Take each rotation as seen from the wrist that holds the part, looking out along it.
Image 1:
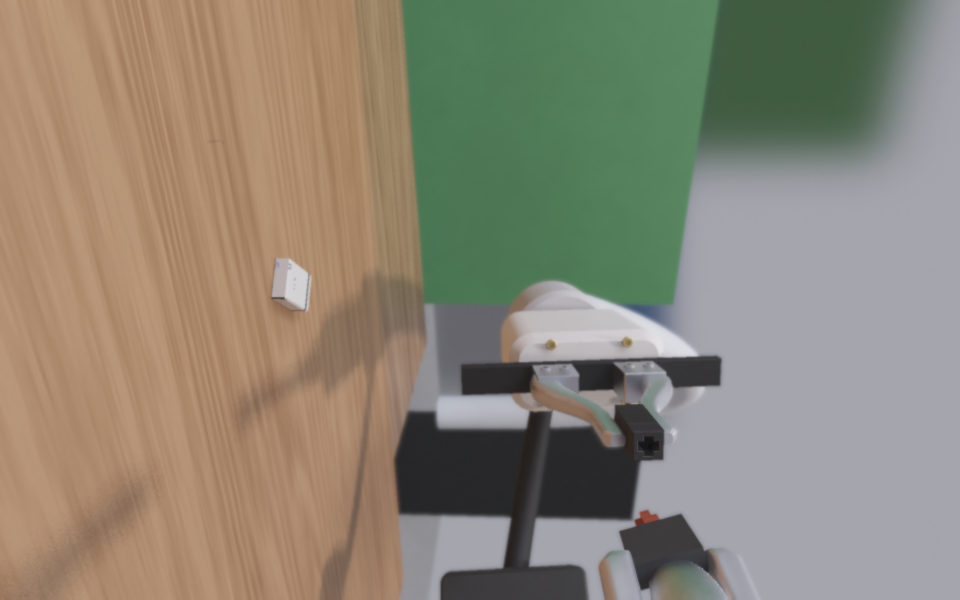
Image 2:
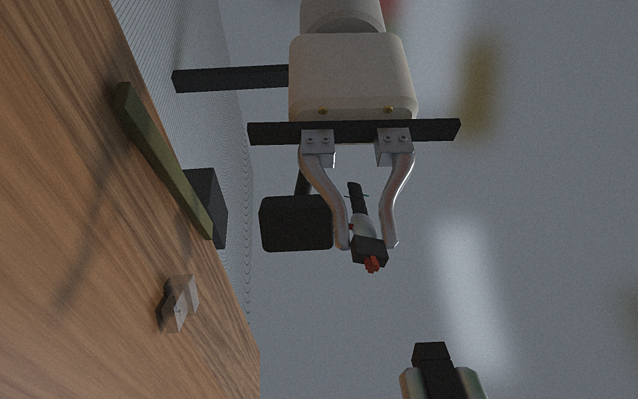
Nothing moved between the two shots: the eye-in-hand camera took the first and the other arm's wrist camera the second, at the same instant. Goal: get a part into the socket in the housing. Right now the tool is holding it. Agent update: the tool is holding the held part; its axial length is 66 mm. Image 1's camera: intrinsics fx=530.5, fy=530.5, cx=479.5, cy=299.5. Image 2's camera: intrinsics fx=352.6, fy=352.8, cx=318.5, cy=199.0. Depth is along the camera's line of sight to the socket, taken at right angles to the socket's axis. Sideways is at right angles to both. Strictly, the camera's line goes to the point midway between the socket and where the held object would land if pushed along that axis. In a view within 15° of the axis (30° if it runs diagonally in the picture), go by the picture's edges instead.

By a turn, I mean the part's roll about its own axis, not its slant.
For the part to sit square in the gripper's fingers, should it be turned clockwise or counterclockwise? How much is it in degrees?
16° clockwise
